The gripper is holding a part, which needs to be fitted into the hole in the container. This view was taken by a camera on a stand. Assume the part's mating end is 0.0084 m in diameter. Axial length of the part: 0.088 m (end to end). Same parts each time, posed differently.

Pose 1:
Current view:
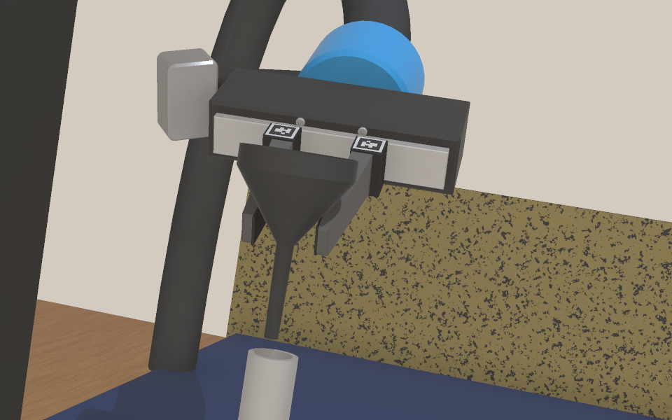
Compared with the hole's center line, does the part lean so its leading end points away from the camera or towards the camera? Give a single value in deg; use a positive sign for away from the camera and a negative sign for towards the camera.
0.0
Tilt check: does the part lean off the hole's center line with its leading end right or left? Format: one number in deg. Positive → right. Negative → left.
-0.1

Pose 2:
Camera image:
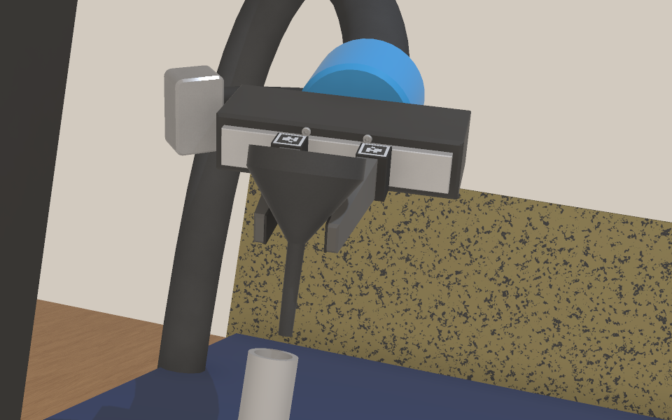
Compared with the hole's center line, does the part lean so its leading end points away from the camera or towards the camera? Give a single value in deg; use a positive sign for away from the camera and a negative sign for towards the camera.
-1.2
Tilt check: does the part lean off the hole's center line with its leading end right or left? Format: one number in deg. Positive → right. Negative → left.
+1.6

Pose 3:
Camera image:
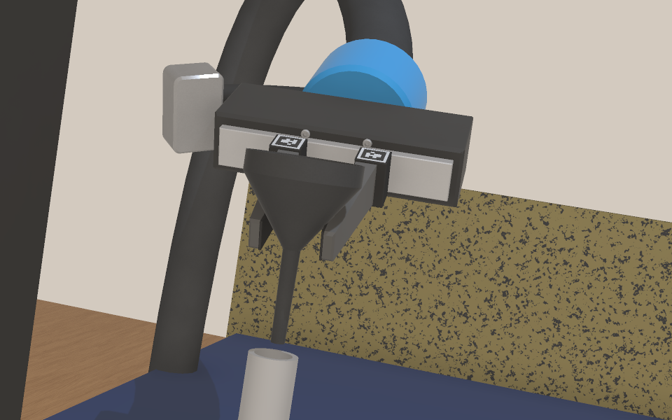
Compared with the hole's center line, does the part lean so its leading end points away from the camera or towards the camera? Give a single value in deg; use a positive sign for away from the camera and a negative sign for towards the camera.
-0.2
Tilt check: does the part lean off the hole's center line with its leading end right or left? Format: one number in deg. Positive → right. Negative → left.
0.0

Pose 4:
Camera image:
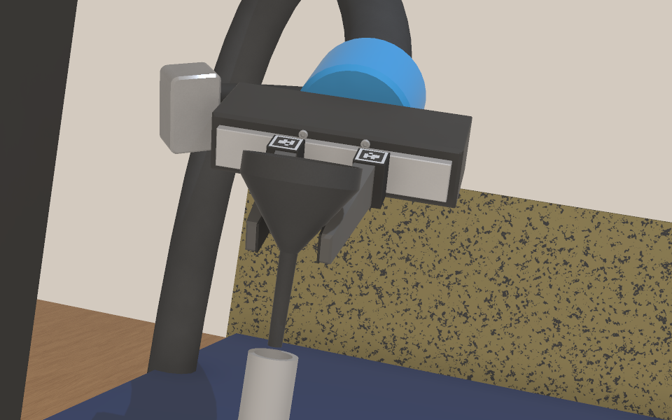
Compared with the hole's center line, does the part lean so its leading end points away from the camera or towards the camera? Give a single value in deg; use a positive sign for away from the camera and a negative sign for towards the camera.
0.0
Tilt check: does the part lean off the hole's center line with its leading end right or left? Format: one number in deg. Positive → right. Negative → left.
0.0

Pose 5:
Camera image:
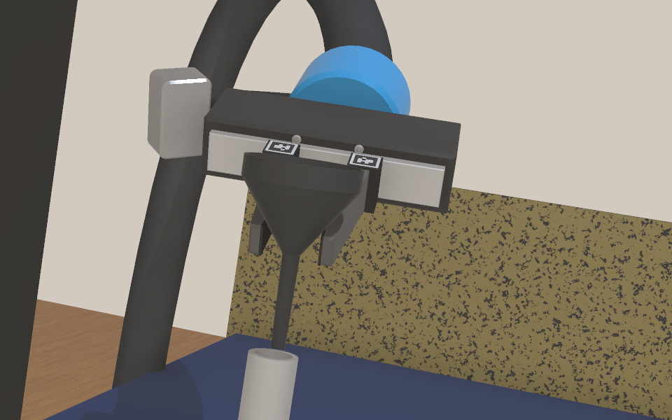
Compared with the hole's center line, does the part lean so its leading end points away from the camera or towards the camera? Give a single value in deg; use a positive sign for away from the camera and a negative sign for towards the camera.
+1.8
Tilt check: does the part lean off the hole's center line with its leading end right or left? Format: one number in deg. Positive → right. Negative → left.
+0.4

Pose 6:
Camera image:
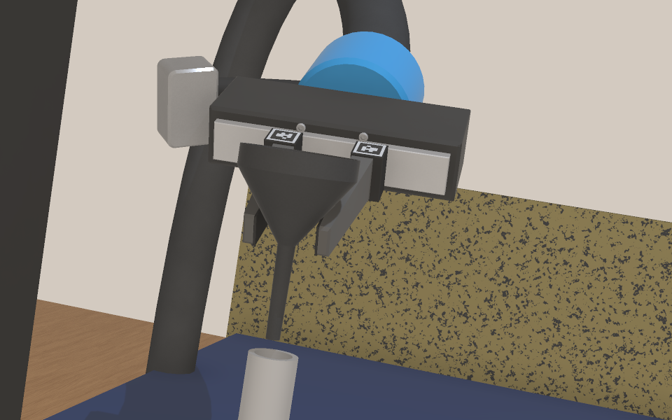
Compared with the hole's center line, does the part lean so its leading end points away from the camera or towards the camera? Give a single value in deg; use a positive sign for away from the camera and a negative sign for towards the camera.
0.0
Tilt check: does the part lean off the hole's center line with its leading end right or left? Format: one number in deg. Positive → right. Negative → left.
+0.2

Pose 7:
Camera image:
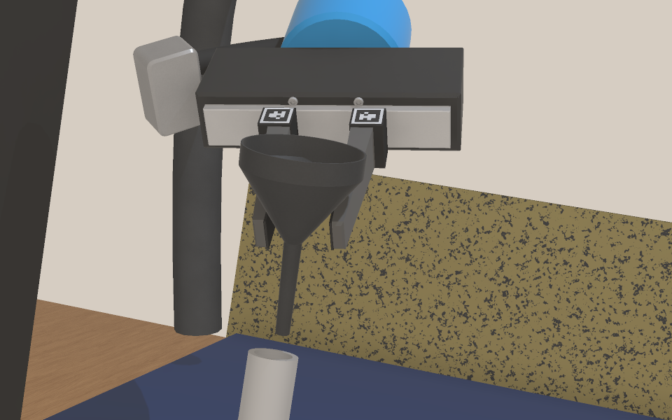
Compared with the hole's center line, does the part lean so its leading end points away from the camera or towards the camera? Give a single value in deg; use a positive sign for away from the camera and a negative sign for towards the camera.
+11.0
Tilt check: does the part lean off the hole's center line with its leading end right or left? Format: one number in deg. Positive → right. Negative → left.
+1.9

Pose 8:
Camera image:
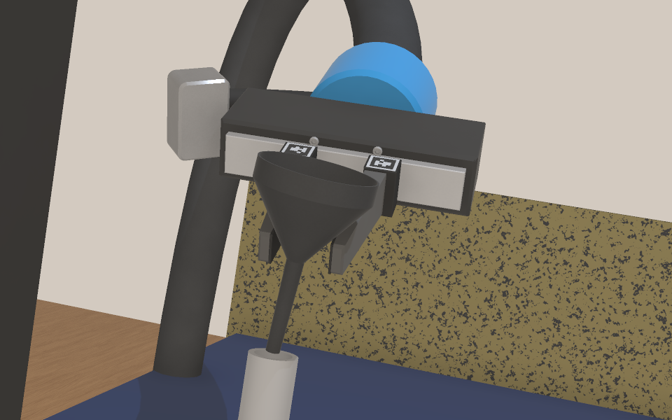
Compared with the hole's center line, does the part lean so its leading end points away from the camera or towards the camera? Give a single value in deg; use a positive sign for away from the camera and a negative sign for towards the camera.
+7.1
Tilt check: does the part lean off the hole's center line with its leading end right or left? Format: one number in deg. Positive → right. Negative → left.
-5.3
